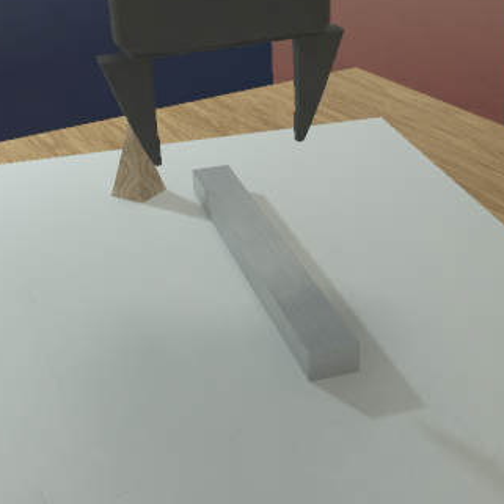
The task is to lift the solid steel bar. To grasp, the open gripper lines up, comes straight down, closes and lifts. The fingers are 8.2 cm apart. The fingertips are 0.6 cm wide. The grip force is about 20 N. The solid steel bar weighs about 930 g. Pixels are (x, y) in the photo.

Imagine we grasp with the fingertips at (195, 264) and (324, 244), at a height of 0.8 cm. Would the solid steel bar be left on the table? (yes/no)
no
